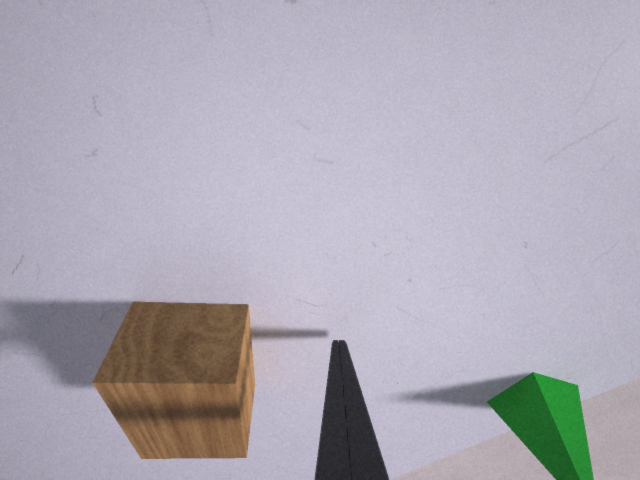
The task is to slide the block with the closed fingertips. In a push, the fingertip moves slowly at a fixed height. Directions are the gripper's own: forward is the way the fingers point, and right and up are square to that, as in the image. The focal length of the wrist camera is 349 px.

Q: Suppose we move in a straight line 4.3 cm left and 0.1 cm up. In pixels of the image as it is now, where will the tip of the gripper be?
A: [224, 343]

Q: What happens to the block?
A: It slides, and turns counterclockwise by about 15° (seen from above).
